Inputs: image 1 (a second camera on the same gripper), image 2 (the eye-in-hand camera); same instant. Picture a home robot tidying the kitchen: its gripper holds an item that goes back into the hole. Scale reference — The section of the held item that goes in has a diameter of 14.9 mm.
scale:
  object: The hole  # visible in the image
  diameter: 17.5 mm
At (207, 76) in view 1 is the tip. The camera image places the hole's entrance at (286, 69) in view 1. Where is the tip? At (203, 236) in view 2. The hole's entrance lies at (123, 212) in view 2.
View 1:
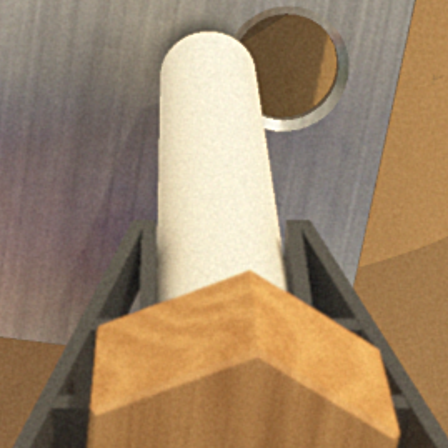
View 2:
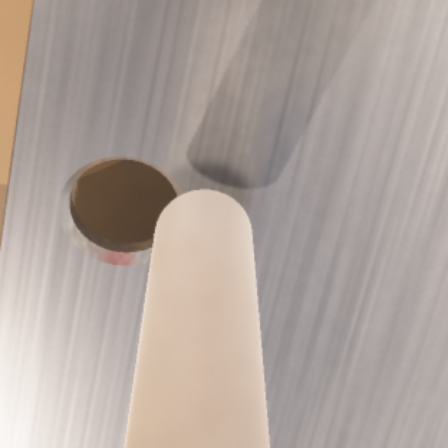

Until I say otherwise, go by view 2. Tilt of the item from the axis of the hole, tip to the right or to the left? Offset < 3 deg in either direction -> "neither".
neither

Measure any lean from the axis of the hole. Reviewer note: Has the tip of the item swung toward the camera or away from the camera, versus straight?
The tip has swung 12.0° away from the camera.

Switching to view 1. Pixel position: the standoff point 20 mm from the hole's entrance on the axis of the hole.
(303, 94)

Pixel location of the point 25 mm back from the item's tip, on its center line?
(212, 146)

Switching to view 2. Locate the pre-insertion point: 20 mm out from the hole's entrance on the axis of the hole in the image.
(102, 300)

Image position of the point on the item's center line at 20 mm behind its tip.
(201, 303)

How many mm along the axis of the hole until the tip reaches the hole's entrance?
5 mm

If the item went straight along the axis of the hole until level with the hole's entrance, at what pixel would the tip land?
(205, 215)

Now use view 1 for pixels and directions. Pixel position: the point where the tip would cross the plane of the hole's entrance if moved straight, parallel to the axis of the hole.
(205, 70)
